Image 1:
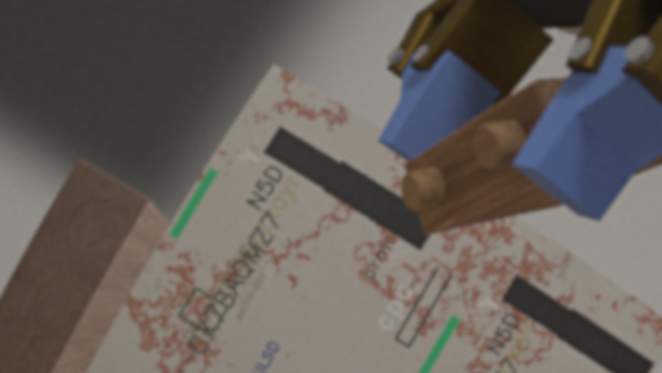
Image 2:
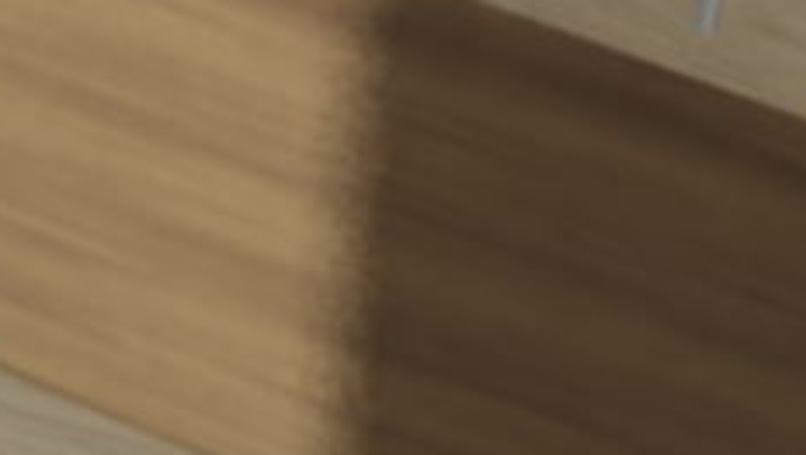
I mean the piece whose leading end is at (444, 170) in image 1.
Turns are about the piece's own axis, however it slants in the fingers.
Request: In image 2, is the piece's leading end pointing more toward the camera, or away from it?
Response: Away

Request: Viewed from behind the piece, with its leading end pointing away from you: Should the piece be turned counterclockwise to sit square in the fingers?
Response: Yes

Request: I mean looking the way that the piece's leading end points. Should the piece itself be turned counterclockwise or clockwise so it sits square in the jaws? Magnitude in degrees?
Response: 23° counterclockwise

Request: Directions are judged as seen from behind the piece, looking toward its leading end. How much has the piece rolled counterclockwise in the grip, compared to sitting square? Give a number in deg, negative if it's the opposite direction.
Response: -23

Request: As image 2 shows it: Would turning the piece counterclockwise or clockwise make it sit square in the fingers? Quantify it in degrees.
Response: 23° counterclockwise
